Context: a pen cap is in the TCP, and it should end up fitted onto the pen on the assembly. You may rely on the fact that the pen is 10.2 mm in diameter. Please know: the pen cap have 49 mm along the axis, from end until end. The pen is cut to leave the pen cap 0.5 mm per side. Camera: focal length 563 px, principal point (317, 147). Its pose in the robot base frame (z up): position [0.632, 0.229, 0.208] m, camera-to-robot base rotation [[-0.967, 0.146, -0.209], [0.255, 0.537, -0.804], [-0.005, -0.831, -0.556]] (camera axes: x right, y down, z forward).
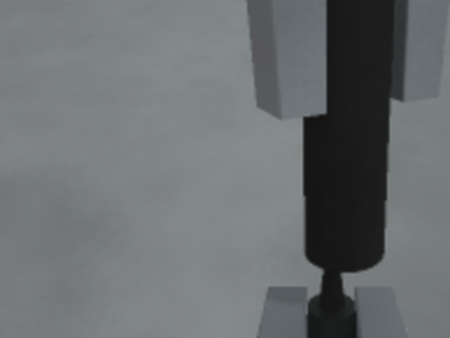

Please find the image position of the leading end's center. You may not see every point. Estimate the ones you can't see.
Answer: (344, 253)
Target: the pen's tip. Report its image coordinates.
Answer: (332, 263)
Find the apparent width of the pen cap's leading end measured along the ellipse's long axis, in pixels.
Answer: 80 px
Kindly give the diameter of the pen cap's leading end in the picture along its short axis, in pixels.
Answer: 39 px
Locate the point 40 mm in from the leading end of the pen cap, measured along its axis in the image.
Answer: (347, 33)
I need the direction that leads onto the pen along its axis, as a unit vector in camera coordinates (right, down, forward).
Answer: [0.00, 0.95, 0.31]
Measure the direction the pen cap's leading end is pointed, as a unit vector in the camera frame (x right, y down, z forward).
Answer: [0.00, 0.95, 0.31]
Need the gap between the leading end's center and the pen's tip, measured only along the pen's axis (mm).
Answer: 1.9 mm
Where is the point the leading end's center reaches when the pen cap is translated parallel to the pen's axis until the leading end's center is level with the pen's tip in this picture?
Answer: (343, 262)
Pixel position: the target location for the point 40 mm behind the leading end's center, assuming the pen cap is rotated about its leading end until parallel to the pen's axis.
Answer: (347, 33)
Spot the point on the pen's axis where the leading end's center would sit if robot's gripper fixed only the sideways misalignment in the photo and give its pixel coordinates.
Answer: (332, 254)
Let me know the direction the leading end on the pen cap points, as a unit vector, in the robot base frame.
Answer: [0.07, 0.26, -0.96]
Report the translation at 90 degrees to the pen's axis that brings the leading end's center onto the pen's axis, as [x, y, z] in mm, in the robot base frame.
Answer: [2.2, -0.2, 0.1]
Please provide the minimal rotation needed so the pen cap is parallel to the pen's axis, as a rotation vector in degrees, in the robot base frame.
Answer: [0, 0, 0]
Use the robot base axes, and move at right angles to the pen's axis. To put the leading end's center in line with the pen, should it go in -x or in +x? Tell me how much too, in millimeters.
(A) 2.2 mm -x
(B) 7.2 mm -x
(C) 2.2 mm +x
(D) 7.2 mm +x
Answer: C
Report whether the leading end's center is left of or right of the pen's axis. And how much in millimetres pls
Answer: right, 2.2 mm
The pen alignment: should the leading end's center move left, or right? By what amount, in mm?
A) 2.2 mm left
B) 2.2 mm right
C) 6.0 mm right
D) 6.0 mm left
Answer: A
